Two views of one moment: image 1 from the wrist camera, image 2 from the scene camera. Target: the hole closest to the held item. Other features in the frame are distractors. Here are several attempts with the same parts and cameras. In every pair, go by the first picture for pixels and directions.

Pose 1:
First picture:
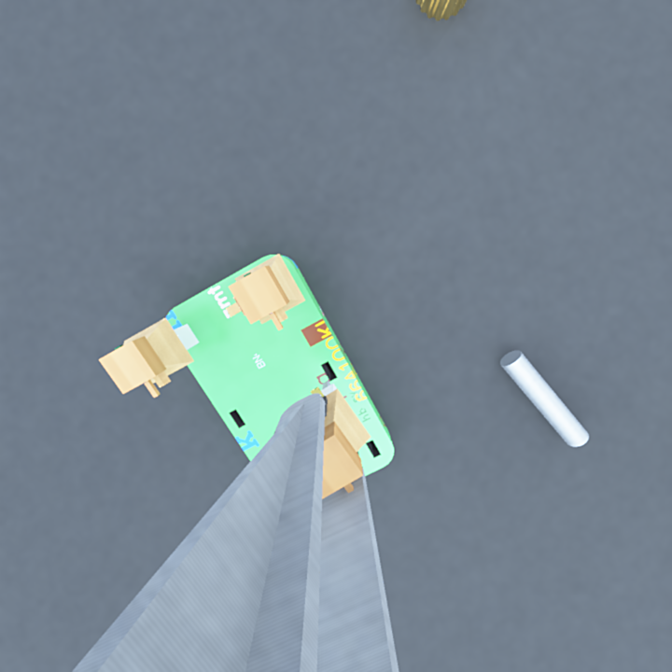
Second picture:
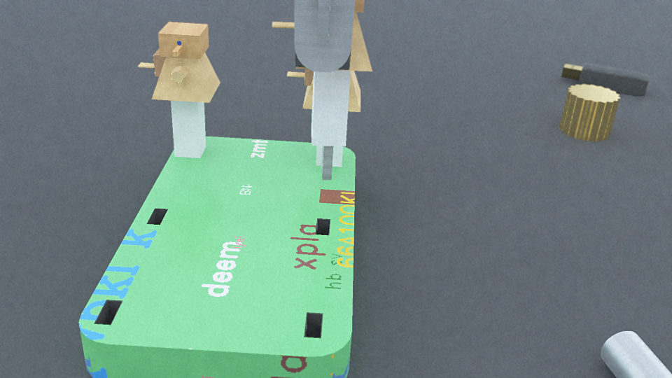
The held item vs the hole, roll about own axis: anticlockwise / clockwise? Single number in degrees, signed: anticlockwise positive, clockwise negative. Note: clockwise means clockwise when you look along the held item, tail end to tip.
5
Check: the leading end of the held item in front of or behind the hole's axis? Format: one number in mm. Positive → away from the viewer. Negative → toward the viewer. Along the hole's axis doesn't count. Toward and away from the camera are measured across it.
1.6
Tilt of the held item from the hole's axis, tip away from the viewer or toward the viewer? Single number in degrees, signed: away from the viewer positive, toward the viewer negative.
0
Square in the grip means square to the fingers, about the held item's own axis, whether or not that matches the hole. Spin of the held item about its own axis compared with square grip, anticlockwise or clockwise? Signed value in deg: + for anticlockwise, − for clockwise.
5
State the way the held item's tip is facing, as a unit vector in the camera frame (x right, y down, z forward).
[0.00, -0.22, 0.98]

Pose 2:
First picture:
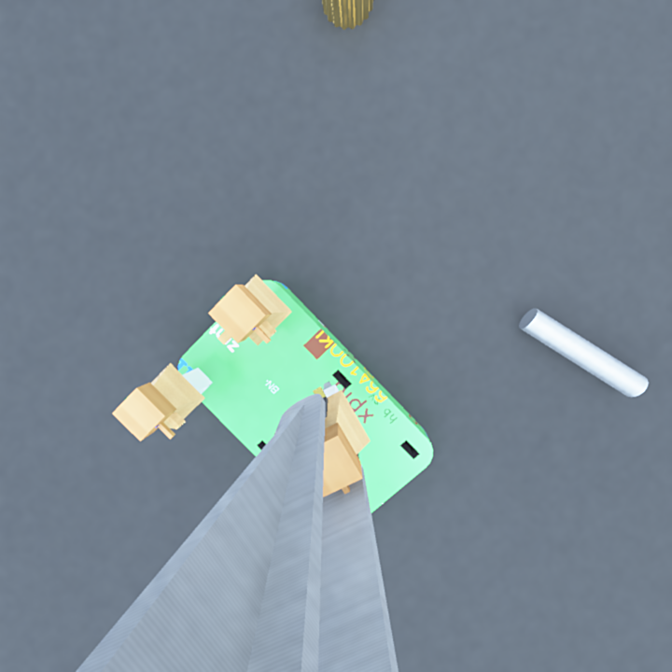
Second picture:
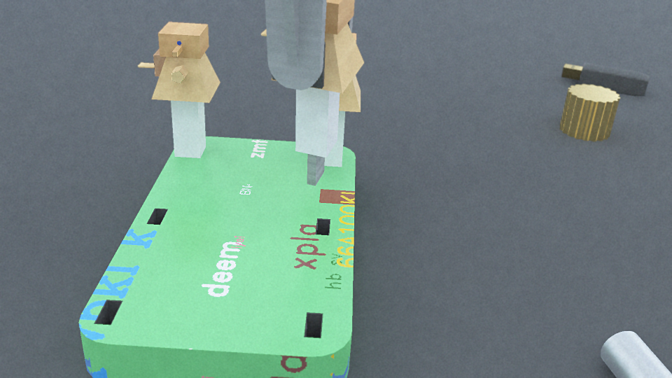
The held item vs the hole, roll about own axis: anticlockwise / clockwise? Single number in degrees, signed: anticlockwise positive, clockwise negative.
-16
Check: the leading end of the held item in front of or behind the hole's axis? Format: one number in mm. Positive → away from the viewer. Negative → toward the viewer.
1.8
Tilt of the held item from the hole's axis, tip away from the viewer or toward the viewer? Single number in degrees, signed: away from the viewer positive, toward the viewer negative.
-4
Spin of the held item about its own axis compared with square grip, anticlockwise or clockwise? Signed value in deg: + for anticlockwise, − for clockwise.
0
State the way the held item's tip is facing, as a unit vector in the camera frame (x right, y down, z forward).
[0.00, -0.21, 0.98]
